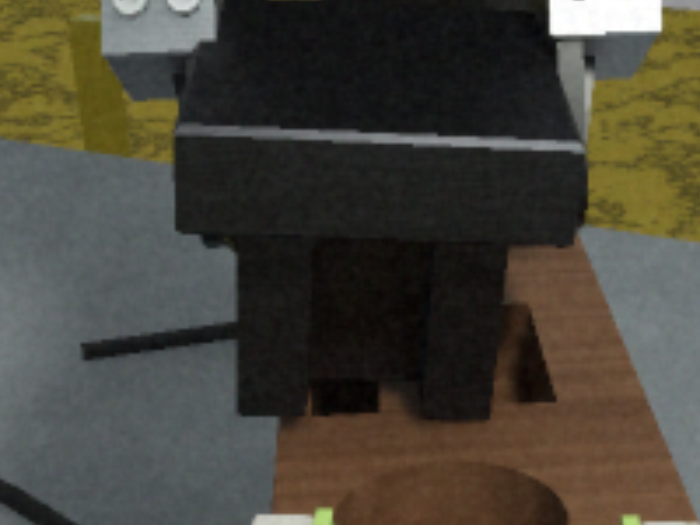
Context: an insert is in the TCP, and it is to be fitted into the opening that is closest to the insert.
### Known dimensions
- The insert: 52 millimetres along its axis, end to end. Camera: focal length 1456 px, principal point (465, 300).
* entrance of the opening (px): (427, 355)
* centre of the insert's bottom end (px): (361, 355)
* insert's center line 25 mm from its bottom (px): (369, 223)
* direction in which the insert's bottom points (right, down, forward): [-0.08, 0.86, 0.50]
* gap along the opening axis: 4 mm
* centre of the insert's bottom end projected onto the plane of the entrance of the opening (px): (363, 377)

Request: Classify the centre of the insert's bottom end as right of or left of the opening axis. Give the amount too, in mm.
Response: 11 mm left

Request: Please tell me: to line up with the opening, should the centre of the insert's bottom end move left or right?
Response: right

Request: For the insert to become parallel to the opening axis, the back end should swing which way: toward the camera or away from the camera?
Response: away

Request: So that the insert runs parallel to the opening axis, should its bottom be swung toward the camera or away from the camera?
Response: toward

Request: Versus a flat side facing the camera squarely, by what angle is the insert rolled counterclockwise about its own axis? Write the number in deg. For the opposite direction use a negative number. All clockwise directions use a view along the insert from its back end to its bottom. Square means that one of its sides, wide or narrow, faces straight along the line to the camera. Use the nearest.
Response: 3

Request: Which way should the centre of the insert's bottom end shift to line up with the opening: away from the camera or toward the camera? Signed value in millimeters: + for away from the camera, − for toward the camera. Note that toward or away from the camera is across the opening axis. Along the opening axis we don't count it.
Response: 7

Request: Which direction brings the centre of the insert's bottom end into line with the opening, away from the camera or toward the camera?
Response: away

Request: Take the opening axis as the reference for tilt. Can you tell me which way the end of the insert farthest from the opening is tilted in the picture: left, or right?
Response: Right
